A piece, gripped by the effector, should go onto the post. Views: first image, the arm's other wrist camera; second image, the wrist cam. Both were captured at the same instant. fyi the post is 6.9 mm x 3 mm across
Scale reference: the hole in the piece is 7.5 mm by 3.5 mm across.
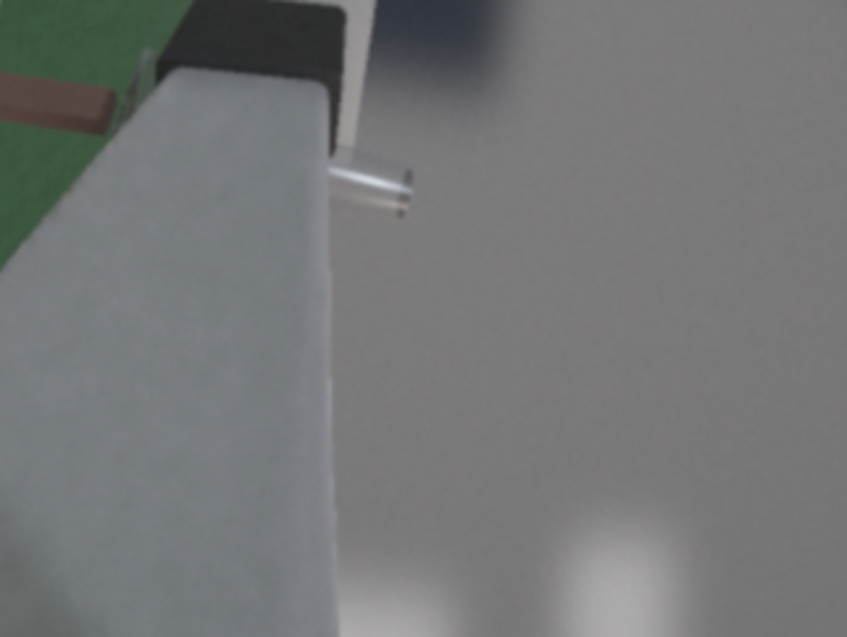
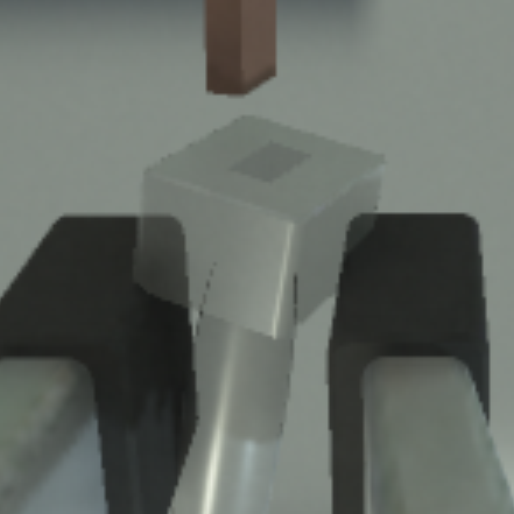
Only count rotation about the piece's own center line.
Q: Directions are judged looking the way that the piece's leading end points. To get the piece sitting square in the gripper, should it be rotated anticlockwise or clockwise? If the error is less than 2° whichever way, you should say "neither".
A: Clockwise
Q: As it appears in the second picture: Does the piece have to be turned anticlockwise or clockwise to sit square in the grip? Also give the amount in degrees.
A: Anticlockwise, 20°
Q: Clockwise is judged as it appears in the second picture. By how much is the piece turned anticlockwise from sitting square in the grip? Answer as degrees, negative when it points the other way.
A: -20
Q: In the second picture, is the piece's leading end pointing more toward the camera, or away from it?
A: Toward
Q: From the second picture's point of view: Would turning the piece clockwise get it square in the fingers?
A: No
